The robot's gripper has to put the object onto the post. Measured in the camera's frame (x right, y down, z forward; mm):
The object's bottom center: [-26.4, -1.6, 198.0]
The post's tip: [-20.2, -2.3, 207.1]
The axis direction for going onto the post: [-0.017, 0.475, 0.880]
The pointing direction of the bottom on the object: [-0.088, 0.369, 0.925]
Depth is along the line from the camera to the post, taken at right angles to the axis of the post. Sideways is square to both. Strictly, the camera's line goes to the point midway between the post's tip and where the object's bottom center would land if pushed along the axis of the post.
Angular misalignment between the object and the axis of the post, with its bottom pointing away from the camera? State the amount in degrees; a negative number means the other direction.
7
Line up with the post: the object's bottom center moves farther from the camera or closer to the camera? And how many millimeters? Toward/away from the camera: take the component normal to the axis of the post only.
4 mm farther
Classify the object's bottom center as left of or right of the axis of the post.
Left
